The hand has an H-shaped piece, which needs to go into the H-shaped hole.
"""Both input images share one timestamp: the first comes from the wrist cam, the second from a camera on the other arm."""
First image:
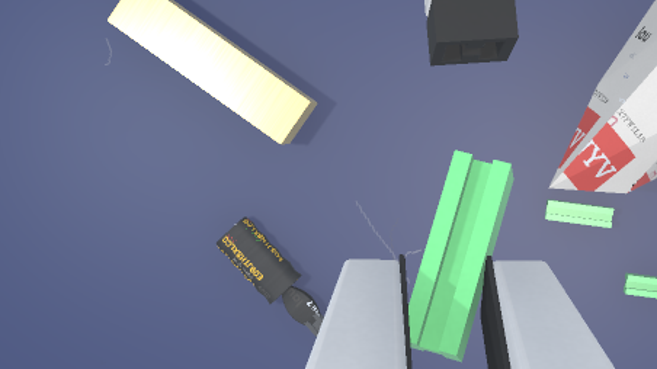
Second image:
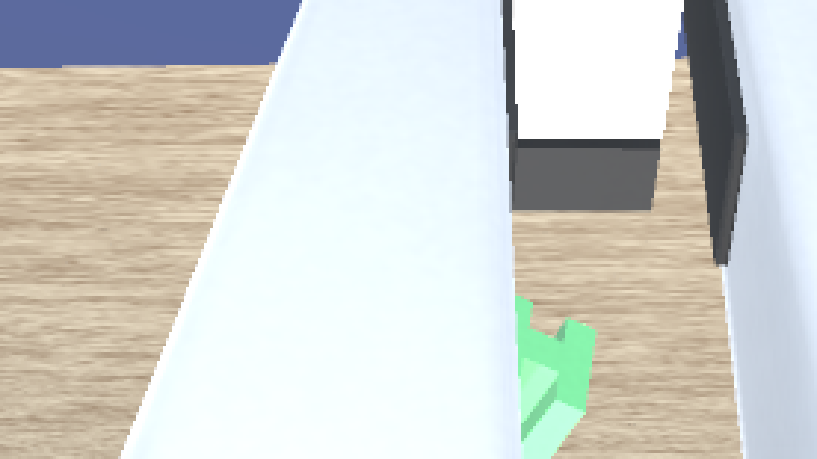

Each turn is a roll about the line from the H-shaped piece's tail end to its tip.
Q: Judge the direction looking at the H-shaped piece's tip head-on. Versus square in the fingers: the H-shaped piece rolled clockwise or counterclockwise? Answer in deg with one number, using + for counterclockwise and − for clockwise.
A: -12
